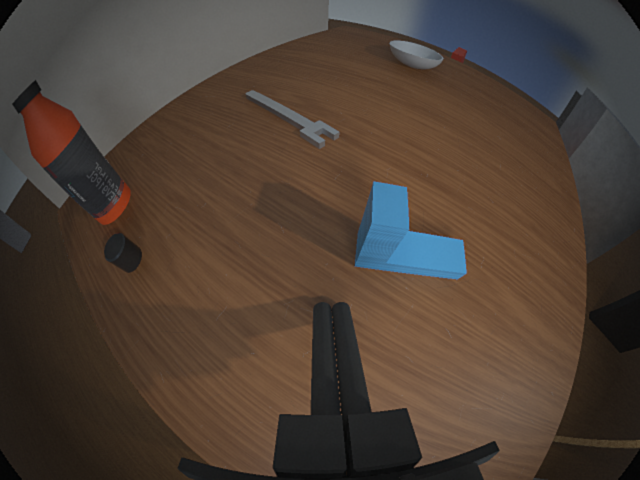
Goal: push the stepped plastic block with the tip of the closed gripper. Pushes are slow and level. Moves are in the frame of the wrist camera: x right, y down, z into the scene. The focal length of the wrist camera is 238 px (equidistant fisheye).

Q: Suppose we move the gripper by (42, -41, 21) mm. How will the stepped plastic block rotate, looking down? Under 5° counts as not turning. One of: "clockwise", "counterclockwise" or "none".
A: clockwise

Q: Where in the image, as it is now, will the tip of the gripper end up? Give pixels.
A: (383, 248)

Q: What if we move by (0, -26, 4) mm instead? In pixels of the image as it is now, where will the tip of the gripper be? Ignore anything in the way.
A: (331, 272)

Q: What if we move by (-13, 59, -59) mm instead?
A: (310, 433)
